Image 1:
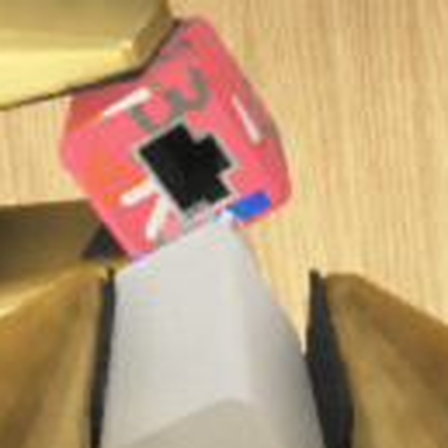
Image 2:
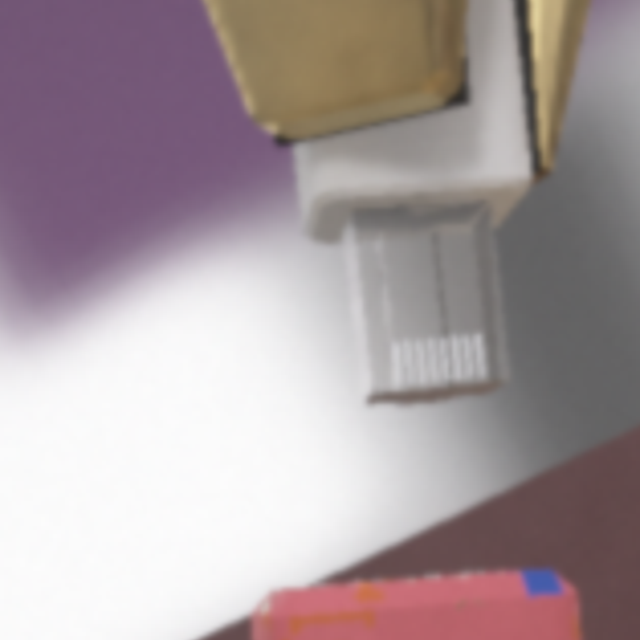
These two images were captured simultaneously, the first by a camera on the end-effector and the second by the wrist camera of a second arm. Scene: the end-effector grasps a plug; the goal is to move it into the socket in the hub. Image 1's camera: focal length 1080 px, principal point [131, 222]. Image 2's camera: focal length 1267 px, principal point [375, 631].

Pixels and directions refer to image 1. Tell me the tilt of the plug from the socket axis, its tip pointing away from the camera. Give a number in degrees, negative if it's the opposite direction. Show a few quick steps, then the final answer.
If it were straight, the plug would be seen about 27° from end-on
It's seen about 25° from end-on
Its tail end leans 27 - 25 = 2° closer to the camera, so its tip points farther from the camera
Answer: 2
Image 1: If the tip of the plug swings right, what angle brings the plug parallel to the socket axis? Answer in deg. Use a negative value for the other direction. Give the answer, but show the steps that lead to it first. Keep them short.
Tip at [205, 251]
30 mm back along its center line: [214, 386]
If it were straight, that would be at [212, 397]
The difference has a component of 1.9 px right
At about 10.77 px/mm, that's 1.9 / 10.77 = 0.2 mm
Its tail end leans asin(0.2 / 30) = 0° that way
Answer: 0
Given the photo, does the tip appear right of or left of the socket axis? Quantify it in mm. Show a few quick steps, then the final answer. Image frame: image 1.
Tip at [205, 251], socket at [184, 171]
Gap along the axis ≈ 15.5 mm
Pushed straight in, it lands at [202, 197]
Its miss has a component of 17.0 px right
Scale that way ≈ 7.67 px/mm
Offset = 17.0 / 7.67 = 2.2 mm
Answer: Right, 2.2 mm
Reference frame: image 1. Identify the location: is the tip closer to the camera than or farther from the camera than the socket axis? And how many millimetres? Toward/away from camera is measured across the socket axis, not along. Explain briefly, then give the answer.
Image 1: tip at [205, 251], socket at [184, 171]
Image 2: tip at [434, 393], socket at [398, 579]
Let g be the gap along the axis, d the offset away from image 1's camera, and s the offset to the right in image 1
s ≈ 2.2 mm
In image 1 it looks 9.4 mm out along the axis: 0.39 g + 0.92 d - 0.02 s = 9.4
In image 2 it looks 15.5 mm out along the axis: 1.0 g + 0.01 s = 15.5
Solving: g = 15.5 mm, d = 3.7 mm
Answer: Farther, 3.7 mm
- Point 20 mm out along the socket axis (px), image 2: [380, 342]
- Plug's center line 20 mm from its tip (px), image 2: [408, 157]
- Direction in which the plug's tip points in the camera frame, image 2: [0.11, 0.99, 0.03]
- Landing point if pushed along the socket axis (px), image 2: [447, 576]
